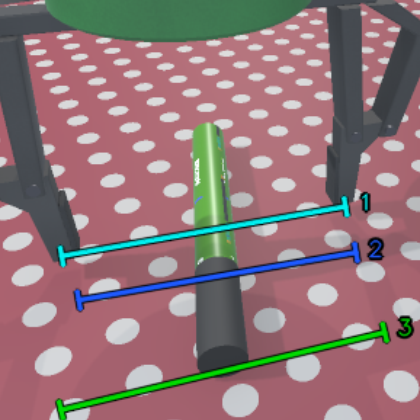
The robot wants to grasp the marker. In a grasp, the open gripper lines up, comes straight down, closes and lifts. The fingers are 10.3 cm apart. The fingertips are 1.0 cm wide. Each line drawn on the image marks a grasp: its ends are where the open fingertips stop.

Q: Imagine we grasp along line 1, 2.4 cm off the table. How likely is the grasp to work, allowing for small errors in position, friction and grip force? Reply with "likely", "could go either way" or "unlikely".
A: unlikely
